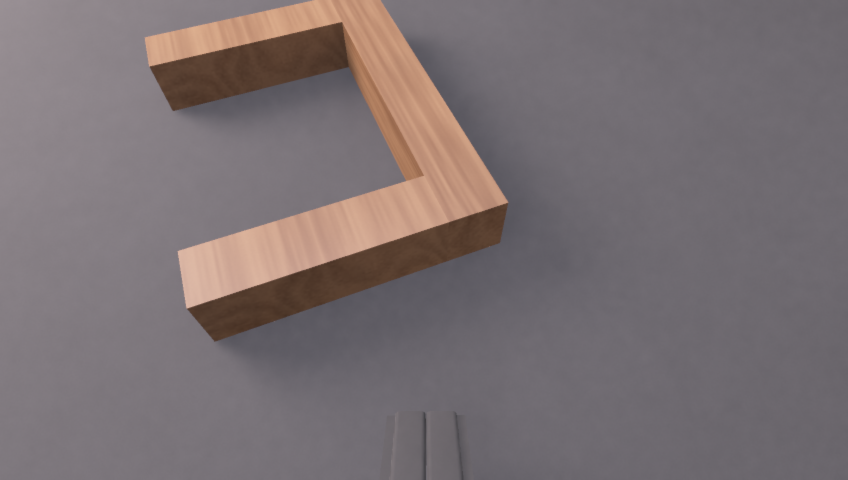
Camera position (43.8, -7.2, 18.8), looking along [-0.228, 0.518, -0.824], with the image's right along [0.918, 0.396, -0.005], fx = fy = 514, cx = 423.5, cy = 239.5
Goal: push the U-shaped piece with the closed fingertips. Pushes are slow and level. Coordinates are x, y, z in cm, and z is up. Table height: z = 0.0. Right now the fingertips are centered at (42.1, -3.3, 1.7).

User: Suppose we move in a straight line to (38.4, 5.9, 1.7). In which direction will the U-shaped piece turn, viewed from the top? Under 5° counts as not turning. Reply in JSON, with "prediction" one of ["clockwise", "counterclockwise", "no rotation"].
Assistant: {"prediction": "counterclockwise"}

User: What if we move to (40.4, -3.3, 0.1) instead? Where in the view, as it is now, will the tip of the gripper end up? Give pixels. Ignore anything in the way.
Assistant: (383, 426)

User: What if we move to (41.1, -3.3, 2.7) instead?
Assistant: (396, 412)
